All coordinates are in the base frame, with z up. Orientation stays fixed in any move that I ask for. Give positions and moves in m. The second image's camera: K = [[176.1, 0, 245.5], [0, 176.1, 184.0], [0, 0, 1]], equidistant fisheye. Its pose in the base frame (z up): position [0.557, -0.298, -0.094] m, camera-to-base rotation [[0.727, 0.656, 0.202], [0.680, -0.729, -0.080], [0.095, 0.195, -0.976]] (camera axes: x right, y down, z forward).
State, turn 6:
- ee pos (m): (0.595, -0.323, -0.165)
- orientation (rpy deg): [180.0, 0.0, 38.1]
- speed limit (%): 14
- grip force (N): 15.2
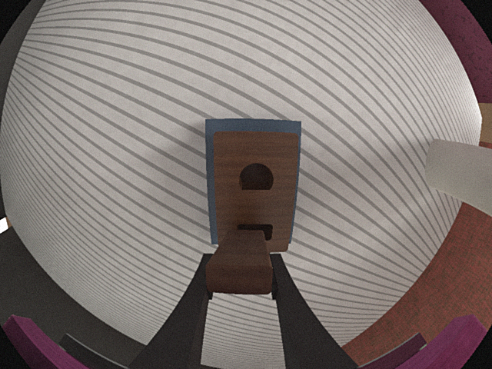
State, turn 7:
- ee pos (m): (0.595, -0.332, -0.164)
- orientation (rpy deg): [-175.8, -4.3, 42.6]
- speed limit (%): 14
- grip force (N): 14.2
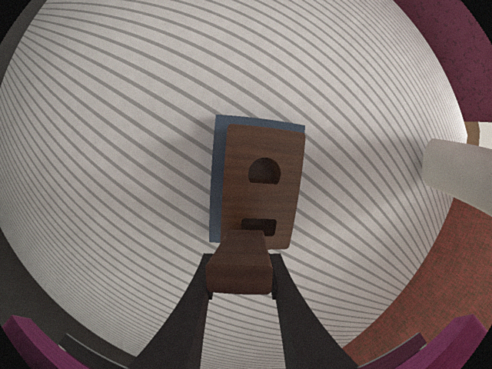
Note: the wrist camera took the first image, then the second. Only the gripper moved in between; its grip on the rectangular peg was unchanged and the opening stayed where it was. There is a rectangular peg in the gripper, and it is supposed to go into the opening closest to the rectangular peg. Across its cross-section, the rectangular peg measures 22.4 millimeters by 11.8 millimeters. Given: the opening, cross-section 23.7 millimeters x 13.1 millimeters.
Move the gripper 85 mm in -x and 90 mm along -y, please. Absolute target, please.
(0.510, -0.422, -0.164)
